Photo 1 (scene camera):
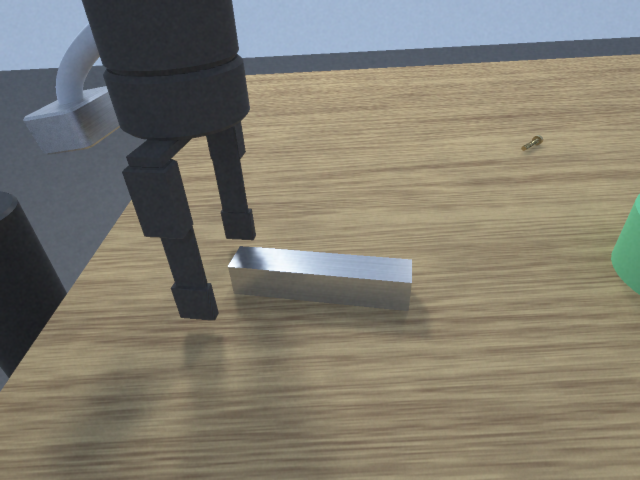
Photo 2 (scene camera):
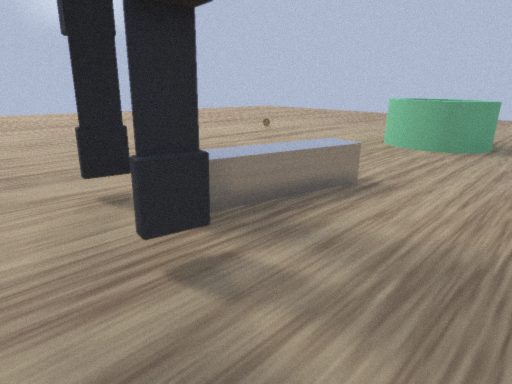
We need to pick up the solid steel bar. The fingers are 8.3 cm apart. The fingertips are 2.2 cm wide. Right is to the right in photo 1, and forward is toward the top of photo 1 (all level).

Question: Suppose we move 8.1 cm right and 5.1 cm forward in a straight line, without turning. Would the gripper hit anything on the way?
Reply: Yes.
